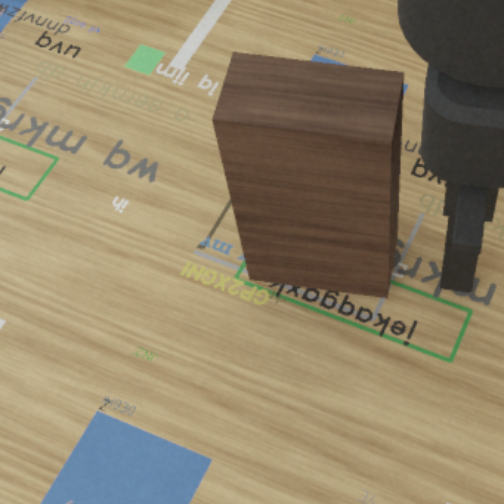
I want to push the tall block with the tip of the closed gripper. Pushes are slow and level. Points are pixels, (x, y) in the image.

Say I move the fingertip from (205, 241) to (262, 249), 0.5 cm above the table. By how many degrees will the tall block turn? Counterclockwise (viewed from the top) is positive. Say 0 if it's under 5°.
0
